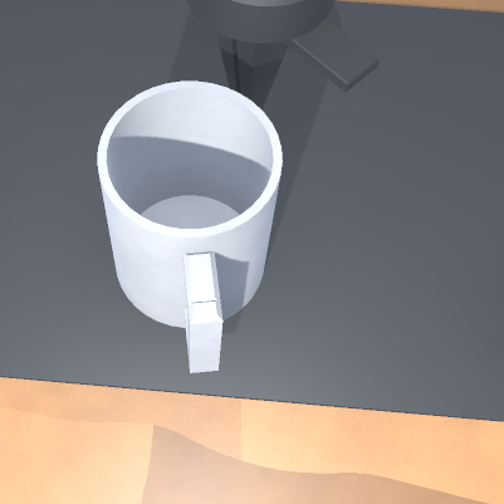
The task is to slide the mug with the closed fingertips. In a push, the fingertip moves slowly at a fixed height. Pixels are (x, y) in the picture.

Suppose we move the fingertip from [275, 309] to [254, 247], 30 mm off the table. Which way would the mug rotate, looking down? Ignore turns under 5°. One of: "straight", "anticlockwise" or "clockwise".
anticlockwise
